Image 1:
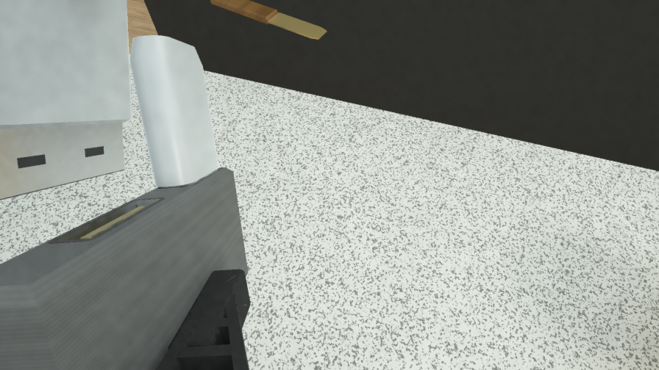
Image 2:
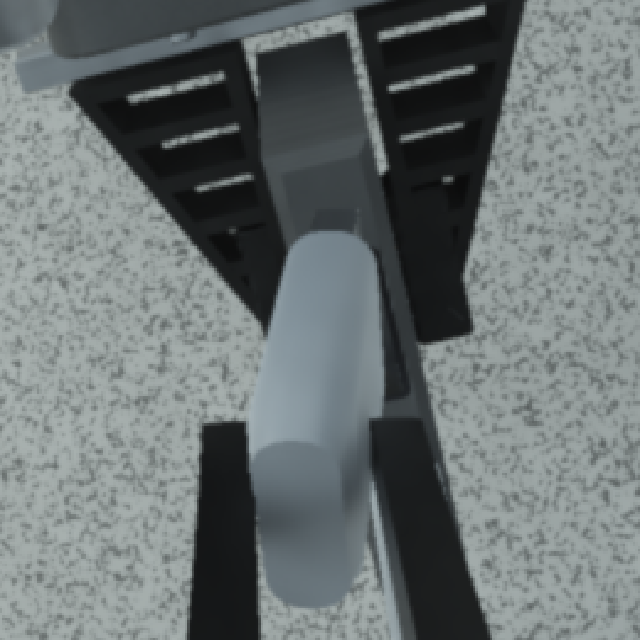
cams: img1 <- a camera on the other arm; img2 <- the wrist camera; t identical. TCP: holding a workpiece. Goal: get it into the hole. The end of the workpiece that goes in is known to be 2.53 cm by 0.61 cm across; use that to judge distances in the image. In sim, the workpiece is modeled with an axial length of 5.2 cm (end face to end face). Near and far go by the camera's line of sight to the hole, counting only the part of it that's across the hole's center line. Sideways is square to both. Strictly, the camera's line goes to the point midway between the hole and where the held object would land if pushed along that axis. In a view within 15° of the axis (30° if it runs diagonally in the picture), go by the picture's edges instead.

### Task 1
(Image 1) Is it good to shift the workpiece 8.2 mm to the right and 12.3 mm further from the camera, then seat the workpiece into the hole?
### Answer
Not yet. Swing the workpiece's tail end 8° to the left and 6° further from the camera, pivoting on its tip. Turn it 8° anticlockwise, as seen from its tail end. Then make that move, and guide it straight in.

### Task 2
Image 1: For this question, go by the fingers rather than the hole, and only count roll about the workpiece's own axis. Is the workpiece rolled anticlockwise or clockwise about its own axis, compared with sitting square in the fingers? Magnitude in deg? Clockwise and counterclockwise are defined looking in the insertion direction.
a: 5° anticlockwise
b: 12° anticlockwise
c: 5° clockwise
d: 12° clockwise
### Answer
a
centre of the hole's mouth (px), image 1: [116, 216]
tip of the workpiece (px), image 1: [53, 181]
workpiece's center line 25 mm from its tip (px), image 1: [35, 22]
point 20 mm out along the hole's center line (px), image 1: [94, 125]
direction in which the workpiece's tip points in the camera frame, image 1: [-0.10, 0.97, 0.24]
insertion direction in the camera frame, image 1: [0.07, 0.97, 0.24]
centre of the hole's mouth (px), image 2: [367, 329]
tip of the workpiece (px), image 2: [343, 286]
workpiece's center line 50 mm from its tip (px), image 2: [303, 517]
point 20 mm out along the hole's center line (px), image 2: [379, 401]
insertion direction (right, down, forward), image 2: [-0.02, -0.55, 0.84]
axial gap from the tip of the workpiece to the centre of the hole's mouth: 11.4 mm
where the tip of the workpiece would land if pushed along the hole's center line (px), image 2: [338, 249]
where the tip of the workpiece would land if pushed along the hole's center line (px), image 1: [71, 243]

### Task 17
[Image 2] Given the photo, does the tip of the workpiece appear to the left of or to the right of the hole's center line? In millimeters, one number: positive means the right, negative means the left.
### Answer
-2.4

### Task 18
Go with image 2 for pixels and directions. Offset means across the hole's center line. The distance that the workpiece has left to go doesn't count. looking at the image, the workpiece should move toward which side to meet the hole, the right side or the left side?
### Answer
the right side
